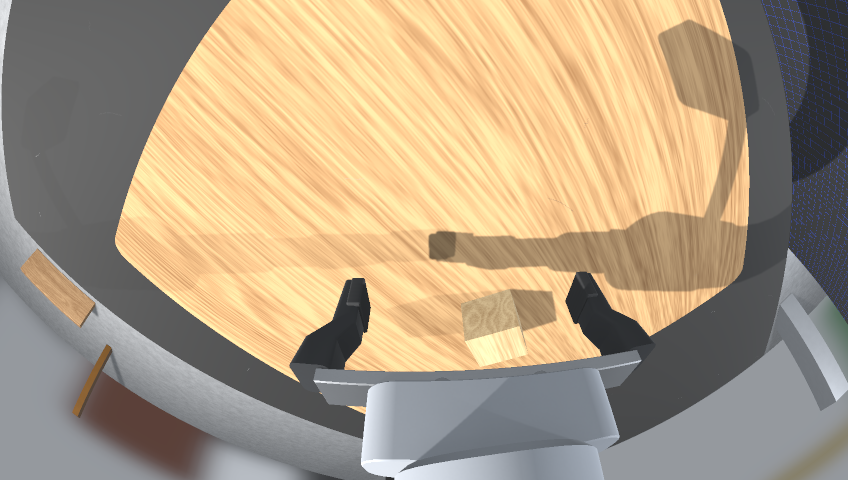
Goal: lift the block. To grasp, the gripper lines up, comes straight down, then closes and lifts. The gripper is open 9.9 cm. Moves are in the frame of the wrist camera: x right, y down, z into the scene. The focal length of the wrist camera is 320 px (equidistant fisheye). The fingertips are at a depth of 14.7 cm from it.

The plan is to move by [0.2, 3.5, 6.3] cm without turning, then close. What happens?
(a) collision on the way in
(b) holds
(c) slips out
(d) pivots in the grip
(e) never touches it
b

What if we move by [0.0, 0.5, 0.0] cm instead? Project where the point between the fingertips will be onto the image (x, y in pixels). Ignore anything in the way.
[473, 301]

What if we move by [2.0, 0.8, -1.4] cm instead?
[521, 314]
